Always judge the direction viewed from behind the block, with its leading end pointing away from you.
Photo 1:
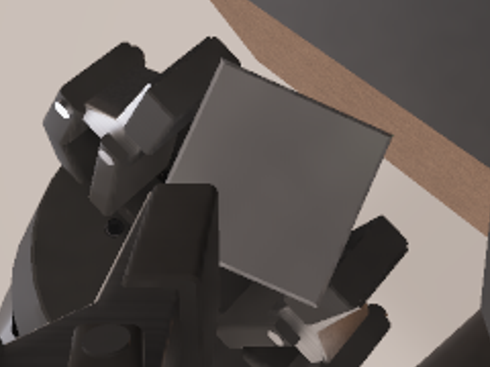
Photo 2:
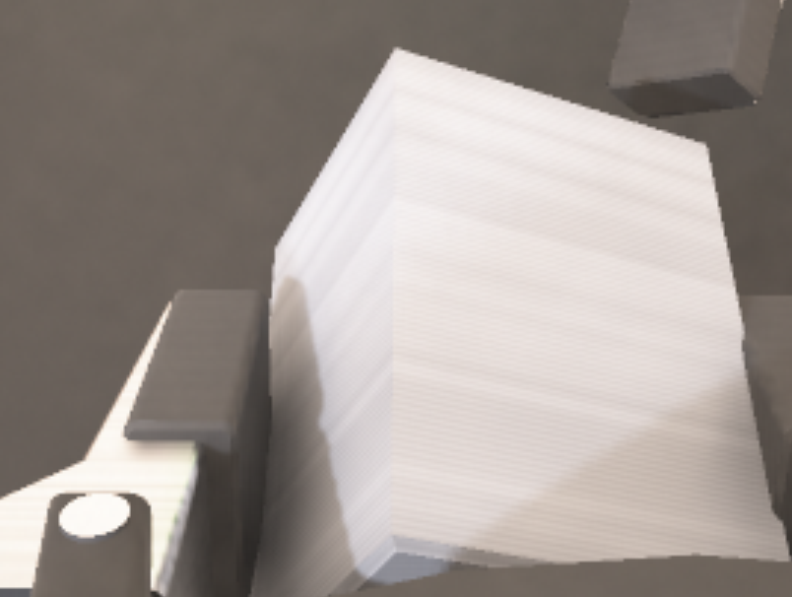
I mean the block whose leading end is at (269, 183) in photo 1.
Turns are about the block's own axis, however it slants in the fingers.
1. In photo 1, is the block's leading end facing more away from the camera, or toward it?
Toward
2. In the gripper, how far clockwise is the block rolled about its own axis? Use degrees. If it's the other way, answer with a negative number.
23
